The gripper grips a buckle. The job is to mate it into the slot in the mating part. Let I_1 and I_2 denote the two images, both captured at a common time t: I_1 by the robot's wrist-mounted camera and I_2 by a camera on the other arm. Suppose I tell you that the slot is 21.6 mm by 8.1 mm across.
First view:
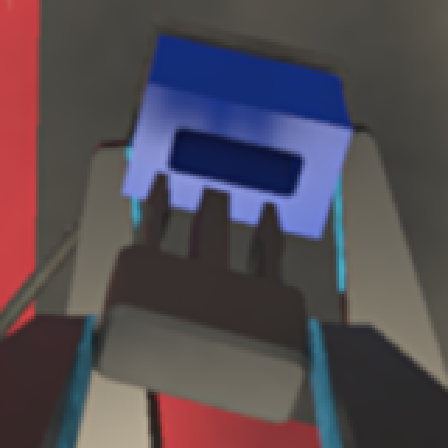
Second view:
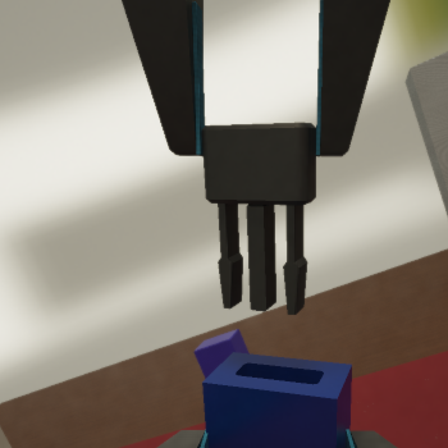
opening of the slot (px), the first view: [235, 162]
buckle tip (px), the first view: [210, 207]
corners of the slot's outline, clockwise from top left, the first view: [175, 125], [307, 155], [294, 199], [164, 170]
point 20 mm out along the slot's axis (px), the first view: [234, 218]
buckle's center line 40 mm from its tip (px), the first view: [201, 362]
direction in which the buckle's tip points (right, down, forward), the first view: [0.04, -0.34, 0.94]
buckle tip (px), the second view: [263, 307]
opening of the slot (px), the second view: [279, 373]
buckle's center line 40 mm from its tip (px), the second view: [258, 132]
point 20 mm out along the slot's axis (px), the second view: [278, 297]
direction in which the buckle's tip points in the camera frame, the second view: [0.02, 0.95, 0.33]
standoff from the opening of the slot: 17.3 mm
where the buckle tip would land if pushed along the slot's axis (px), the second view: [265, 372]
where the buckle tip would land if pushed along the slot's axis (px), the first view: [213, 160]

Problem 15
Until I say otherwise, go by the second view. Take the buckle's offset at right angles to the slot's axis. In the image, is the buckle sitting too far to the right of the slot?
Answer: No

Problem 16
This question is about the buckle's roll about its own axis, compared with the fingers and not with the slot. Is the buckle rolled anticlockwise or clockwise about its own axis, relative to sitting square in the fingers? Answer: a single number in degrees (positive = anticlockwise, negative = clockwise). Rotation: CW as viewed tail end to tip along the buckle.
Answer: -15

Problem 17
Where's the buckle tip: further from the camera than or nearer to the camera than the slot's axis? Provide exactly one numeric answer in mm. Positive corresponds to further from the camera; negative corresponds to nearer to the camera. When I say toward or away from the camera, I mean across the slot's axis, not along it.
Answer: 0.7

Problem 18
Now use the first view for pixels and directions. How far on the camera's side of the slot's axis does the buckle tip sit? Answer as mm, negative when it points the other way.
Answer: 0.2
